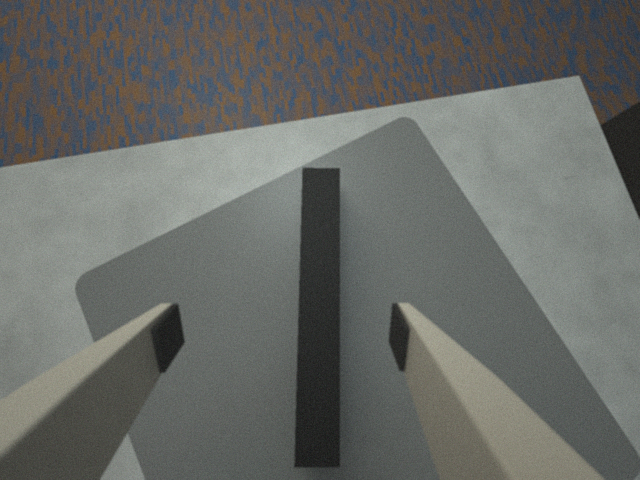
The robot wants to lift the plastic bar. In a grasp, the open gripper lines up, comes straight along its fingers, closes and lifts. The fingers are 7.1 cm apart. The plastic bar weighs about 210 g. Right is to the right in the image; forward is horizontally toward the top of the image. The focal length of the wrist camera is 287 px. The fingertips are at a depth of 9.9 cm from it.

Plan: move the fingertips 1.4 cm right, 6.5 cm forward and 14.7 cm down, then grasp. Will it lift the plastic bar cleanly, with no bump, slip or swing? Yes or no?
Yes

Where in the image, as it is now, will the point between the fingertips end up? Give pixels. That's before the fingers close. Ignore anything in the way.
[320, 233]

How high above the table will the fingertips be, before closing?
1.1 cm
